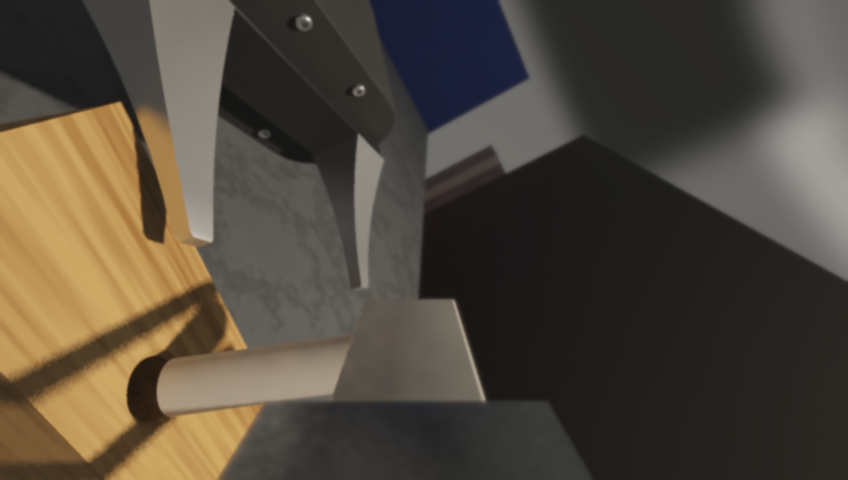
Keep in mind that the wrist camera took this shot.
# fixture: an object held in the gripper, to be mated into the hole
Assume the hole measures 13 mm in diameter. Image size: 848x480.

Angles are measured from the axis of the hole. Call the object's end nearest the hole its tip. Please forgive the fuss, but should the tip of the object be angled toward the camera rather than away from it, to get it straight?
No
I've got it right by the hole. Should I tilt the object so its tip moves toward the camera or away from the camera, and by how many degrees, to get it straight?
Tip away from the camera, 7°
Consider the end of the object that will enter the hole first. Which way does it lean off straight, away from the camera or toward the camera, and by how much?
Toward the camera, 7°
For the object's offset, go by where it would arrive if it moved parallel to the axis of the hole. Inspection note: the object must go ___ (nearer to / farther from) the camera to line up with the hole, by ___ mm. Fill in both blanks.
Nearer to, 1.5 mm
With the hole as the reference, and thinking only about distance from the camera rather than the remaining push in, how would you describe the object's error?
Further from the camera than the target
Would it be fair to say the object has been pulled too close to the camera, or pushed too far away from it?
pushed
